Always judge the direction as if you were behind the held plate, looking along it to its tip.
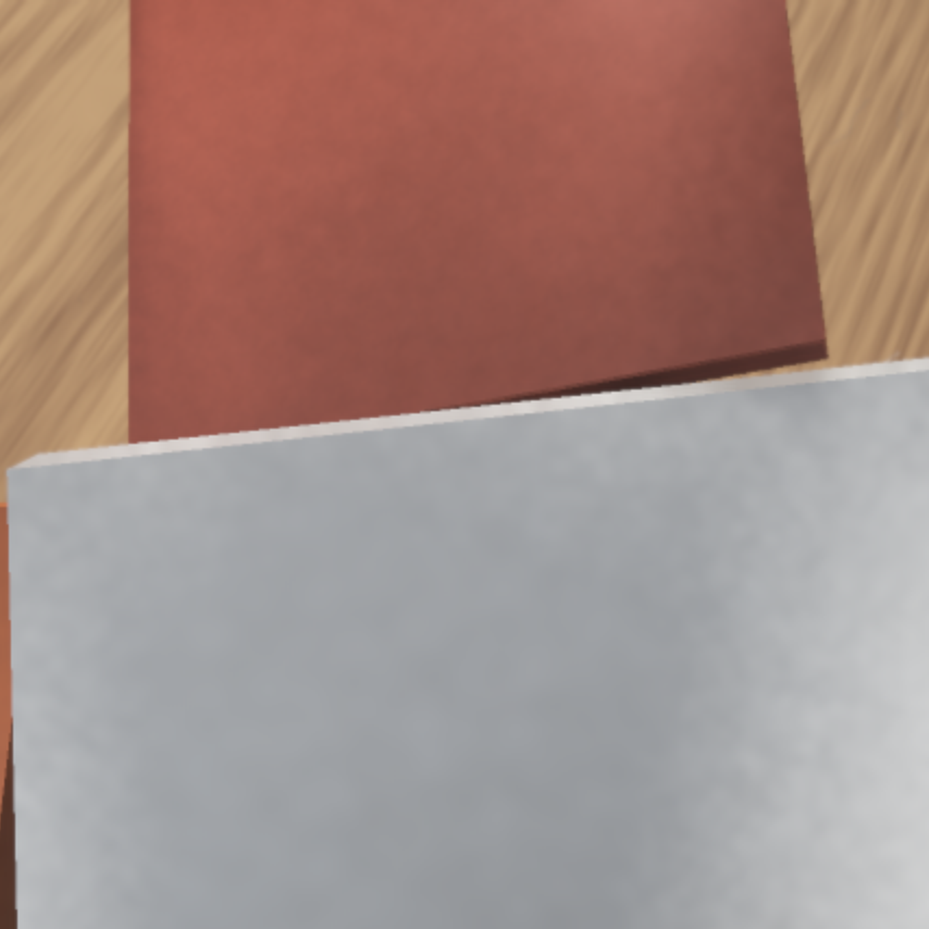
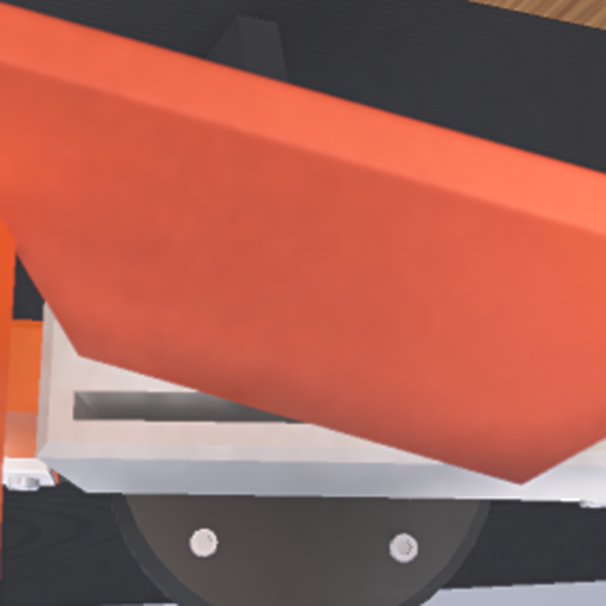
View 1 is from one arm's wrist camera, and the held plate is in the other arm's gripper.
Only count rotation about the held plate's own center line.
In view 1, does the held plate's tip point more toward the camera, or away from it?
toward
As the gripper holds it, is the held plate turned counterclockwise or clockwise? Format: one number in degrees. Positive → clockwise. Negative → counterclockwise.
15
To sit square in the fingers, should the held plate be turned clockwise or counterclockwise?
counterclockwise
